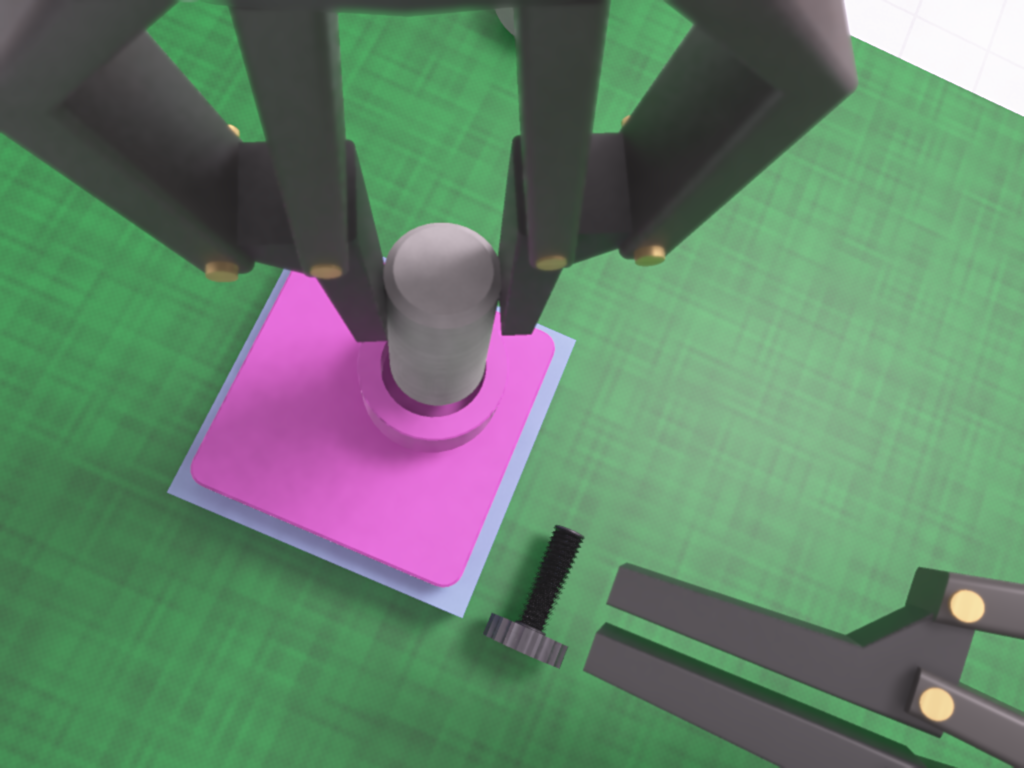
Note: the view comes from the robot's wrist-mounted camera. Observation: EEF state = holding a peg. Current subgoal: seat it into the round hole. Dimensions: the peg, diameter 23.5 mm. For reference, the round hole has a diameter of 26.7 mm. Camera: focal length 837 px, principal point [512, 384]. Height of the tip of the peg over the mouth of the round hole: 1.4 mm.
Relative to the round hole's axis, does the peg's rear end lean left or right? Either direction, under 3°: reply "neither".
neither
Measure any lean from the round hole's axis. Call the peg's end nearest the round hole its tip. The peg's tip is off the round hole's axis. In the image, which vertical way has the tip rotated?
Down
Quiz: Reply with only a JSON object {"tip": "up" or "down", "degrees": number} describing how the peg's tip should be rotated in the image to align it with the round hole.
{"tip": "up", "degrees": 7}
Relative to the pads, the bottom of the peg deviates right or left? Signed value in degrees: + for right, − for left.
-3
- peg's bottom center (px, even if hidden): [437, 363]
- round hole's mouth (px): [433, 365]
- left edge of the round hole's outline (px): [380, 363]
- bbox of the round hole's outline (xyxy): [380, 314, 486, 417]
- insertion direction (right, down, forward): [-0.12, 0.23, 0.97]
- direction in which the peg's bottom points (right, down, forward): [-0.11, 0.35, 0.93]
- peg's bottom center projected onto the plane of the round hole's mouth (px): [437, 365]
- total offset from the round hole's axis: 0.9 mm
